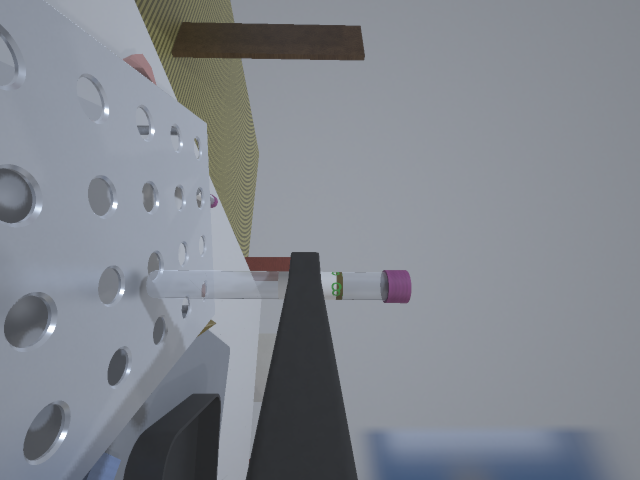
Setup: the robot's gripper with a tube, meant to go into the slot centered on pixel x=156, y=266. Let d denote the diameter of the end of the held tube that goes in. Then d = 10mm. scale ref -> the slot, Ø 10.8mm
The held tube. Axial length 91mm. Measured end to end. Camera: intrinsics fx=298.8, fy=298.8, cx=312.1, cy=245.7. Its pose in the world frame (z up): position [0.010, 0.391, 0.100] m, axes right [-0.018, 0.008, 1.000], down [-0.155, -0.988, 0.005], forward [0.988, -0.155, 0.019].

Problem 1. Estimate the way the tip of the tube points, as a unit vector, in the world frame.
[0.00, 0.01, -1.00]
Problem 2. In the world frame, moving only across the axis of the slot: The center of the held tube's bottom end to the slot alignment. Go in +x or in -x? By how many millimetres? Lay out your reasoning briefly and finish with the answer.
Move down in the image ≈ -6.4 mm, along [-0.25, -0.97, 0.00]
Move away from the camera ≈ 7.9 mm, along [0.97, -0.25, 0.00]
x: -6.4 × -0.25 + 7.9 × 0.97 = 9.3 mm
=> +x, 9.3 mm
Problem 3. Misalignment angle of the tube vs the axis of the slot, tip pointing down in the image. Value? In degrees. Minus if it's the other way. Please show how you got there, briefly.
Tip at (152, 283)
50 mm back along its center line: (293, 285)
If it were straight, that would be at (293, 284)
The difference has a component of 1.1 px down in the image
At about 2.79 px/mm, that's 1.1 / 2.79 = 0.4 mm
Its tail end leans asin(0.4 / 50) = 0° that way
=> 0
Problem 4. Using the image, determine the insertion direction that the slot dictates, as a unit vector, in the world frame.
[0.00, 0.00, -1.00]
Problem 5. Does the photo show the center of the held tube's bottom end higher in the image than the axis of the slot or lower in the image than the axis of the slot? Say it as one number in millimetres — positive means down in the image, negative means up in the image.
6.4
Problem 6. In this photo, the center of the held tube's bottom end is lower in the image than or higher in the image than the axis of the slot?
lower
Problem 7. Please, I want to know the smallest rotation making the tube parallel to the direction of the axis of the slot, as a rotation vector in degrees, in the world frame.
[-1, 0, 0]
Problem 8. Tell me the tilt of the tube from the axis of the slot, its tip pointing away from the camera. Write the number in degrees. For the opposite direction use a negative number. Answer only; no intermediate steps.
0
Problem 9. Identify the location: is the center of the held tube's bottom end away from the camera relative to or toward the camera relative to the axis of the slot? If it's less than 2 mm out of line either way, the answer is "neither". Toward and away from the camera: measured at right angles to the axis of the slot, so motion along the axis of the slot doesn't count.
toward
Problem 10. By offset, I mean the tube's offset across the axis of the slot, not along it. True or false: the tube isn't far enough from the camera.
True
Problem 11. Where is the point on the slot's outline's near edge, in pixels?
(148, 266)
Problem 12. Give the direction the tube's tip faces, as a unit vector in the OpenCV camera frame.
[-1.00, -0.01, -0.02]
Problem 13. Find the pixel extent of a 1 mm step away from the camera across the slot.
1.3
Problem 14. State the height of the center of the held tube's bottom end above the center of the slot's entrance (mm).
3.1 mm
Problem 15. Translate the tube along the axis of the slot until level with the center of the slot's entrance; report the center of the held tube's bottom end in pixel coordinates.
(144, 283)
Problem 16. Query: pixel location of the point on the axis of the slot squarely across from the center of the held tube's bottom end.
(164, 266)
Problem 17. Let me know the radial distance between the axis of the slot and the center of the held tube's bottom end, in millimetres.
10.2 mm
